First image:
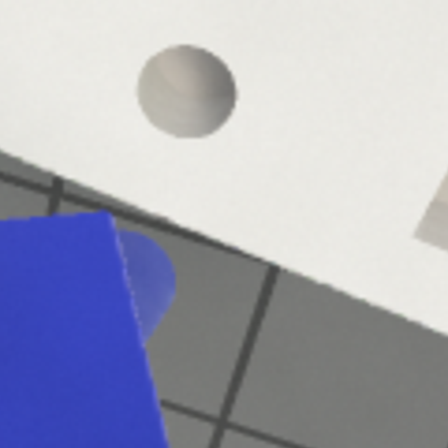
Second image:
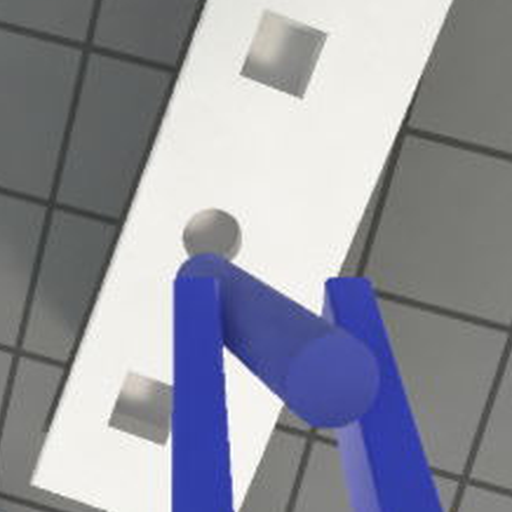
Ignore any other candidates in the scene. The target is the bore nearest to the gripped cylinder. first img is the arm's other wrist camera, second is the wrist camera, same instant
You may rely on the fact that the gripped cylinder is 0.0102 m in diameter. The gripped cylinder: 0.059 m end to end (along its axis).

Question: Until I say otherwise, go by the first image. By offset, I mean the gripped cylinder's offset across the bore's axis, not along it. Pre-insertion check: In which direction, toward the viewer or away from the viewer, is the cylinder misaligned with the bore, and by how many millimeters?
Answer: Away from the viewer, 1.6 mm
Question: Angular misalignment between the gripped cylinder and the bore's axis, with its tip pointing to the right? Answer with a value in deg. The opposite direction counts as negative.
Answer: +5
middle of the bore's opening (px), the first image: (186, 92)
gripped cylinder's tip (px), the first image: (123, 280)
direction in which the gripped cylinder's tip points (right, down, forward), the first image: [0.34, -0.35, 0.87]
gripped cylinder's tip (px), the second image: (205, 284)
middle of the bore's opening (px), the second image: (212, 238)
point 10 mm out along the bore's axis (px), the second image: (214, 245)
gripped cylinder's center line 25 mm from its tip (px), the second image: (247, 316)
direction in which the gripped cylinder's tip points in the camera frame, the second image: [-0.20, -0.22, 0.95]
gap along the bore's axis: 4.08 cm
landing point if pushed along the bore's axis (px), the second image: (199, 246)
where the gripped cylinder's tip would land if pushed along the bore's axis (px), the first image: (200, 112)
